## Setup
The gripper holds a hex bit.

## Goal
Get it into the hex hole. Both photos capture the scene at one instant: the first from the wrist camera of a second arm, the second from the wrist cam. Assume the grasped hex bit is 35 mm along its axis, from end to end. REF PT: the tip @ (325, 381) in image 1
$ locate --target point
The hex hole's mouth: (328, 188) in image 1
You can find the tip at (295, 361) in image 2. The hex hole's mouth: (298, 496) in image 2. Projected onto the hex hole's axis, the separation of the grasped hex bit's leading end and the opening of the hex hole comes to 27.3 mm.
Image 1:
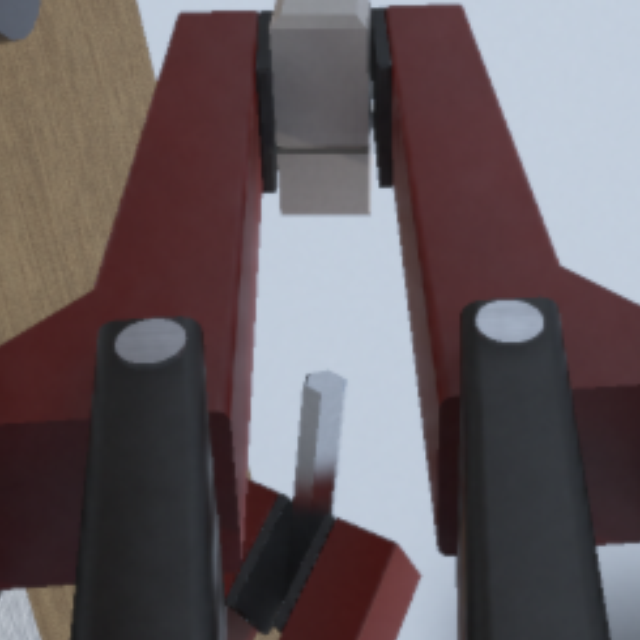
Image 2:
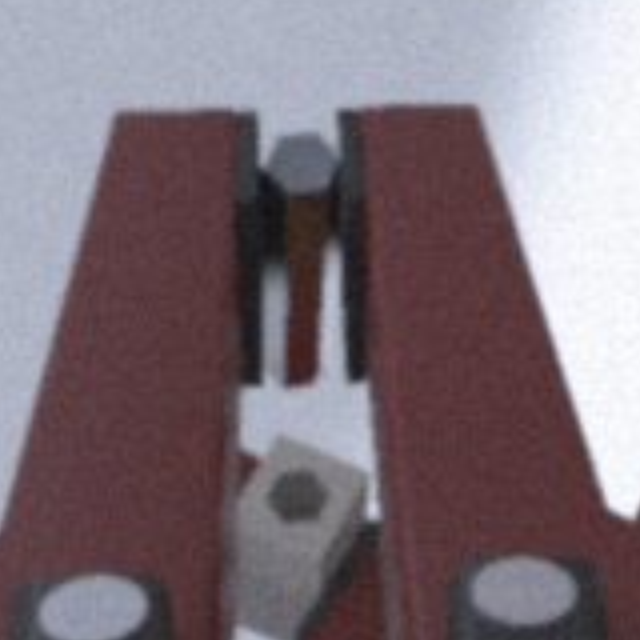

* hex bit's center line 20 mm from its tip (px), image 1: (312, 513)
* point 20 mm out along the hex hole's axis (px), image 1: (333, 326)
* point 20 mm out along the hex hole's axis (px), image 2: (294, 386)
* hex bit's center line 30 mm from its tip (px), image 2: (301, 195)
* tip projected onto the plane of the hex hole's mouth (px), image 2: (301, 514)
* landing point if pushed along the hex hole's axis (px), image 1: (317, 196)
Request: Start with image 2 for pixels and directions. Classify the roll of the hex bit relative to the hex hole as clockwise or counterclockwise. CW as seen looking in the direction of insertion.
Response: counterclockwise
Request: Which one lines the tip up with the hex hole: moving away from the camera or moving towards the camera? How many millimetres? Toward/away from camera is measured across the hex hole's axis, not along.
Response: away, 2 mm
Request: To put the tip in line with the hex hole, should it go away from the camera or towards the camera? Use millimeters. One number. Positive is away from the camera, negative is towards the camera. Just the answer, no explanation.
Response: 2
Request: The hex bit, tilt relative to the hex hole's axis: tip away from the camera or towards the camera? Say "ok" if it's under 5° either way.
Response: away
